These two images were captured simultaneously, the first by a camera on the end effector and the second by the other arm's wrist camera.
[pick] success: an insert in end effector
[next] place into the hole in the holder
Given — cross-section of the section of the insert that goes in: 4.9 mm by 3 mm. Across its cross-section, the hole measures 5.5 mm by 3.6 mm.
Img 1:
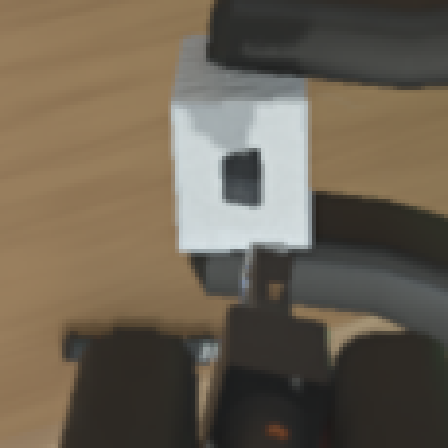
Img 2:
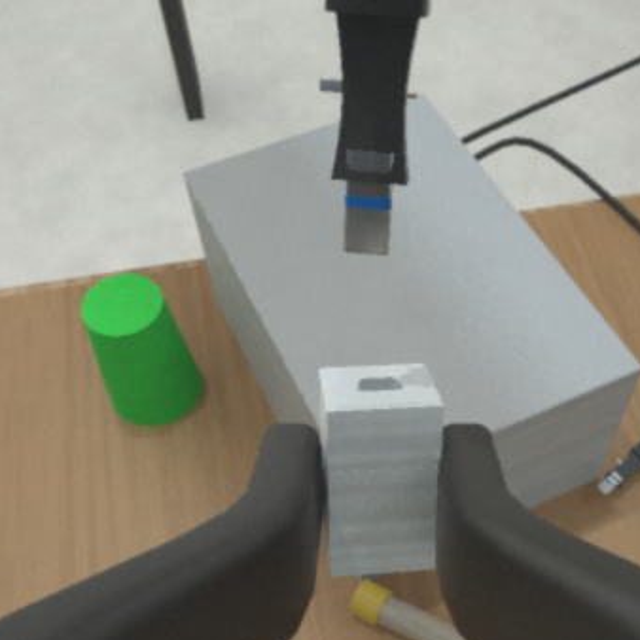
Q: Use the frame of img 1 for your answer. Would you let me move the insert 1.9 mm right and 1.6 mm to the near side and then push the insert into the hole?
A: Not yet. That move goes the wrong way. Tilt the insert's back end 3° to the far side, pivoting on its tip. Twist it 15° counterclockwise, as seen from its back end. Move the insert 1.9 mm left and 1.6 mm to the near side. Then slide it straight in.
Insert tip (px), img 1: (263, 267)
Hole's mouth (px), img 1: (241, 178)
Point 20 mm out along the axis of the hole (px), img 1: (238, 261)
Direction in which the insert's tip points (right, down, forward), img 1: [0.04, -0.40, 0.92]
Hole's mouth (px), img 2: (379, 383)
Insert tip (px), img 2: (367, 250)
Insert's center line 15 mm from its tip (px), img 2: (374, 101)
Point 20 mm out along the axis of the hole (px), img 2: (381, 216)
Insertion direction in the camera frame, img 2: [-0.01, 0.87, 0.50]
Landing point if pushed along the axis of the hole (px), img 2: (366, 391)
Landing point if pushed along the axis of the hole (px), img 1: (263, 196)
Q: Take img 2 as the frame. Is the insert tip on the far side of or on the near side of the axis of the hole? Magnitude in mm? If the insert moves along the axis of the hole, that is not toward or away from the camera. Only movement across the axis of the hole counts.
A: 2.0 mm to the near side
